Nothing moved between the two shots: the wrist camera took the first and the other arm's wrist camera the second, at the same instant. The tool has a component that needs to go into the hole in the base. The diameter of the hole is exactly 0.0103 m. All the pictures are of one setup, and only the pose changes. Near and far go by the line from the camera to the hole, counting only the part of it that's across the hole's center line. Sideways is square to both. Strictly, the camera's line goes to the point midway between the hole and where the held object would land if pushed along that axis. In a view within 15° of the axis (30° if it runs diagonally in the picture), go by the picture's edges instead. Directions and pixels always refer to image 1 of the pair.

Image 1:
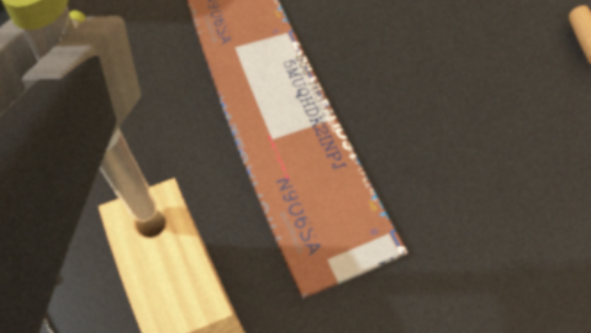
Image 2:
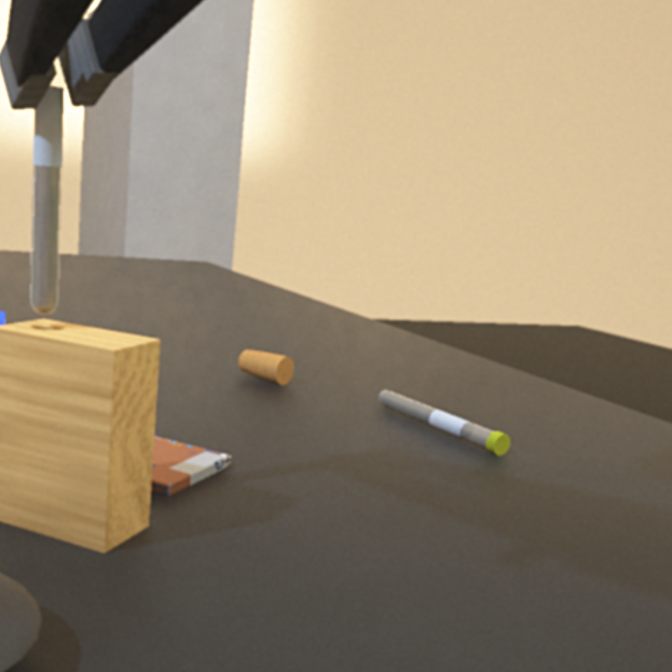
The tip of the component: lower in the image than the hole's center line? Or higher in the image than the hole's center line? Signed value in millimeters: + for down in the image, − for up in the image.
-1.6

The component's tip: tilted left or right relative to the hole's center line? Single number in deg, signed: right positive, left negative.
0

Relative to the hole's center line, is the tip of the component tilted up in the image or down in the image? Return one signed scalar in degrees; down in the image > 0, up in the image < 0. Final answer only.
0

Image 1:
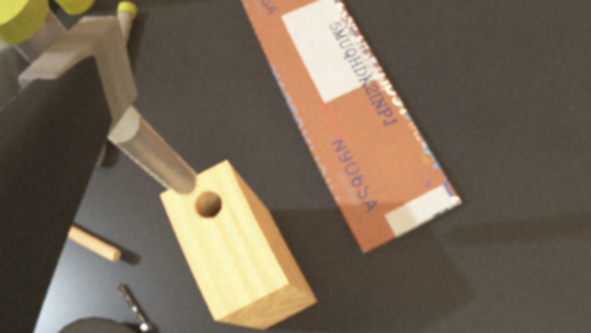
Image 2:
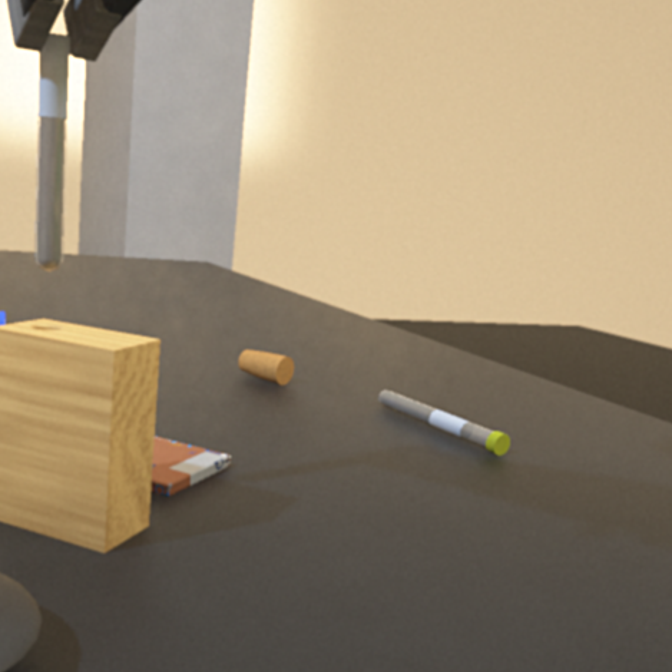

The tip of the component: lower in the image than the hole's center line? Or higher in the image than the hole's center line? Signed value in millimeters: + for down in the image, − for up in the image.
0.0

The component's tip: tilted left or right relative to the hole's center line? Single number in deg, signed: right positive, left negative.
0

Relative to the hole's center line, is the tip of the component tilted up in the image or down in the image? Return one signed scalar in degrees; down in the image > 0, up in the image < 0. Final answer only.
0

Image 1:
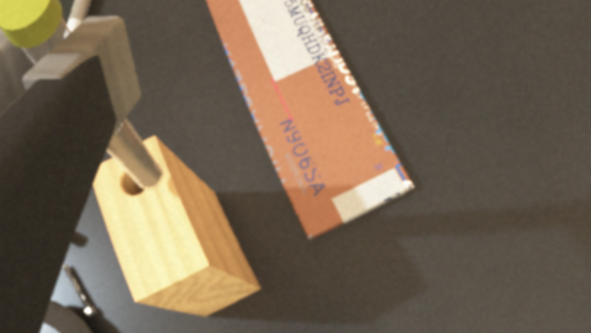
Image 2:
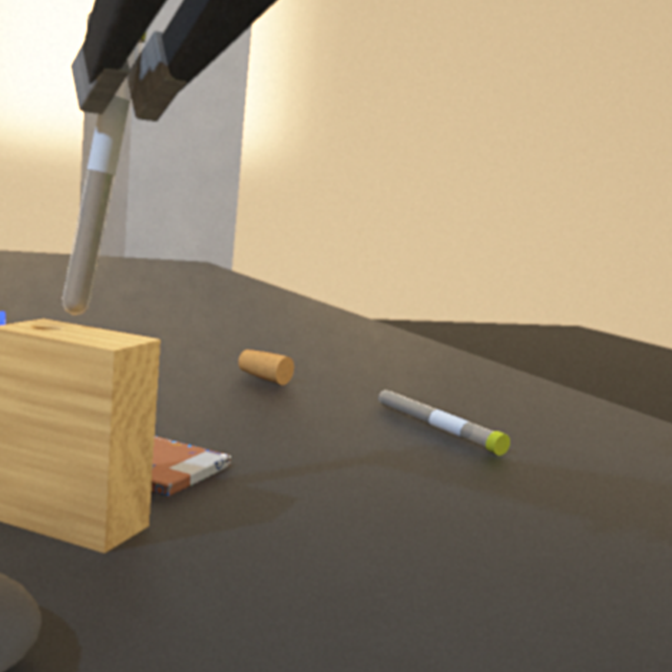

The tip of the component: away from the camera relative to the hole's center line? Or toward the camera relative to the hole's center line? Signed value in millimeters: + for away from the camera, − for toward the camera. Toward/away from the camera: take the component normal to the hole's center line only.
-8.3

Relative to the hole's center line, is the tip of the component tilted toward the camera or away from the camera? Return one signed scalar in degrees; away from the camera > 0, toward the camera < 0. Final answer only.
9

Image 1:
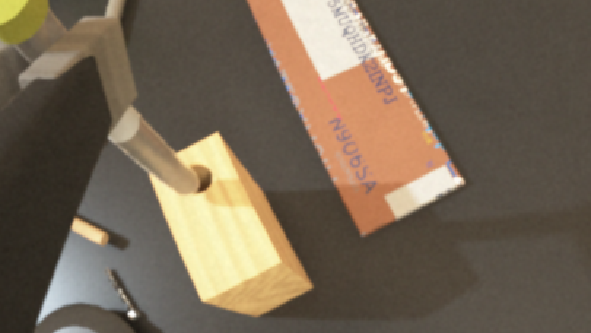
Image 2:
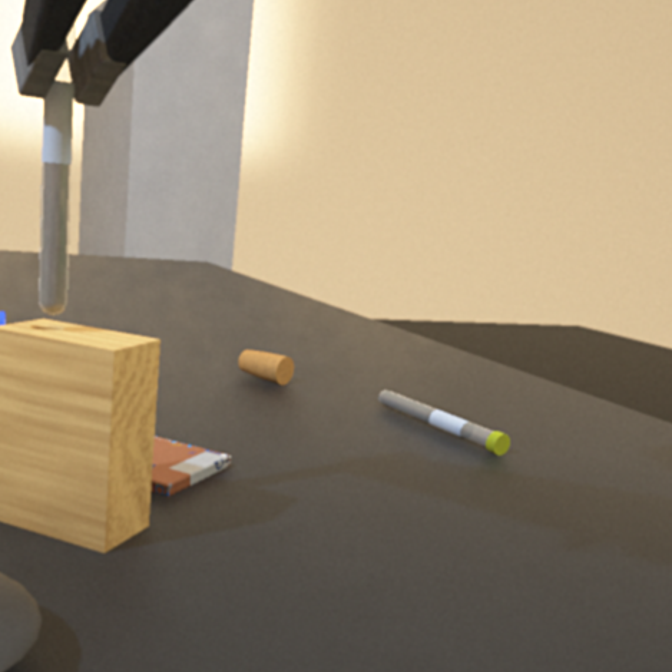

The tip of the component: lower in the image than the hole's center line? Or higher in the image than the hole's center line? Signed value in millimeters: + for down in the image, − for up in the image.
4.9

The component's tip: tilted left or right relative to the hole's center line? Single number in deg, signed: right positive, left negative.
0

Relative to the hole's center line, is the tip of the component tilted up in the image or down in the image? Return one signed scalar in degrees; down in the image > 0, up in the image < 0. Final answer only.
0

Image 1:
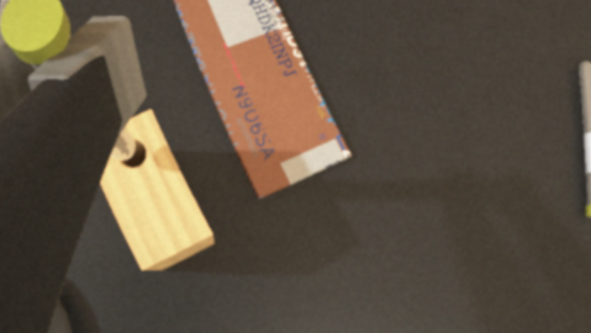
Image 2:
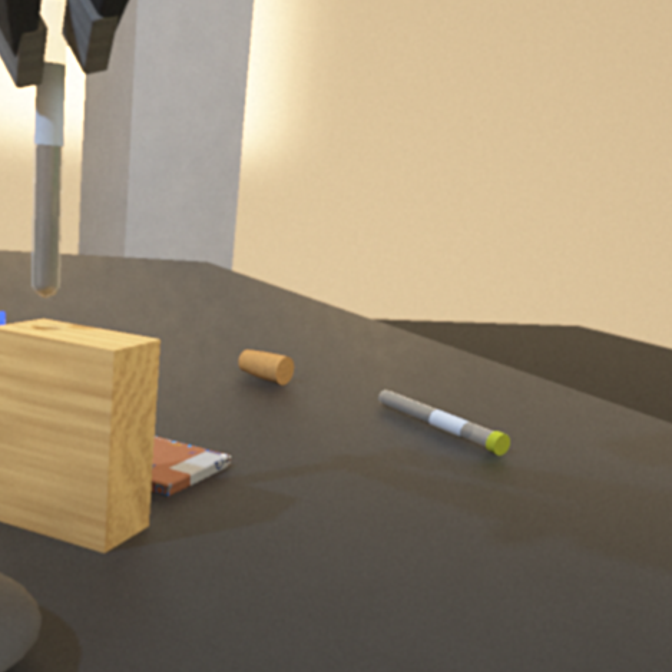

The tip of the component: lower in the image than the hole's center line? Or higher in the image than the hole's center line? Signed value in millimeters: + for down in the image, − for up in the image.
1.1

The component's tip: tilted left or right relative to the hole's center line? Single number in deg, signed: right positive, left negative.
0

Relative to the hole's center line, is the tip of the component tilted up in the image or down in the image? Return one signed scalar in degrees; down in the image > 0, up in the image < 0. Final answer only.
-1

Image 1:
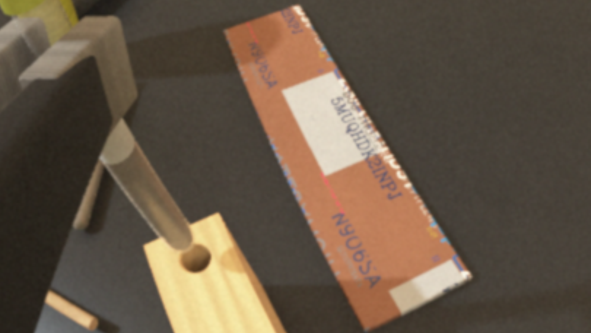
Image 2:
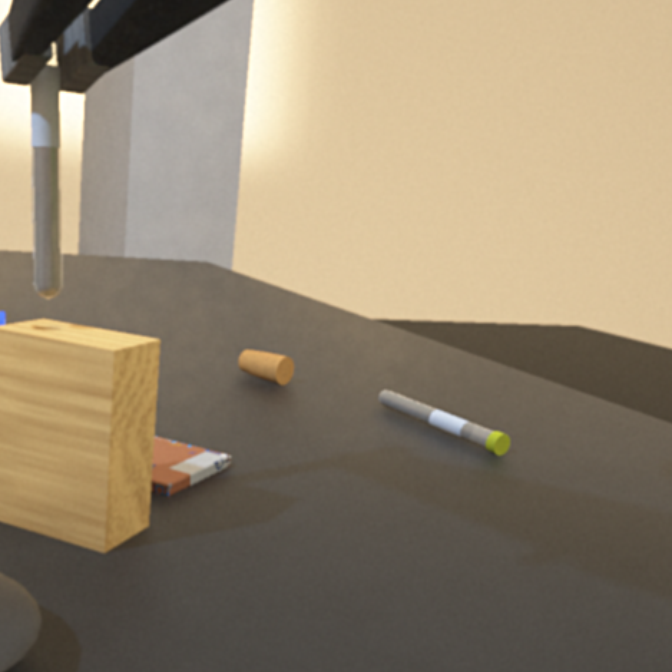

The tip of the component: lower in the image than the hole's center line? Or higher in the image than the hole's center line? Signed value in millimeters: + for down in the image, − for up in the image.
0.3

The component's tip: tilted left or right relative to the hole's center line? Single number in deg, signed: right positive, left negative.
2

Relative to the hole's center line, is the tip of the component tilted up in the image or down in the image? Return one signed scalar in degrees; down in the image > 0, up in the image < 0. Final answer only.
2
